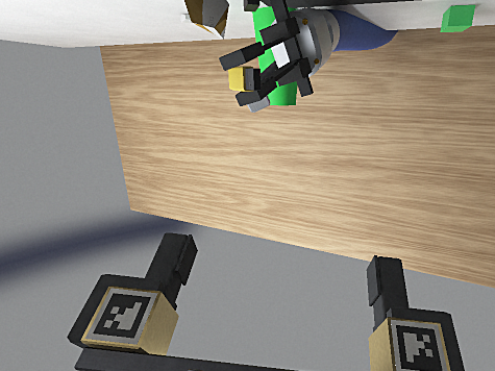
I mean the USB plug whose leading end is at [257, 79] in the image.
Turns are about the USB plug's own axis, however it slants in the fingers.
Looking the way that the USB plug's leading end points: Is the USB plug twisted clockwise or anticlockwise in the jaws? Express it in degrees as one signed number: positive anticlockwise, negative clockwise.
22
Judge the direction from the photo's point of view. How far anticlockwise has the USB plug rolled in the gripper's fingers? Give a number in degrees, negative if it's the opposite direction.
-22
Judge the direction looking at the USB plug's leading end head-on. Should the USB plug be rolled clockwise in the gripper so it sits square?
no
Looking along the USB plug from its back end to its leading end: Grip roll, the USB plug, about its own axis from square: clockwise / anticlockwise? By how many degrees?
22° anticlockwise
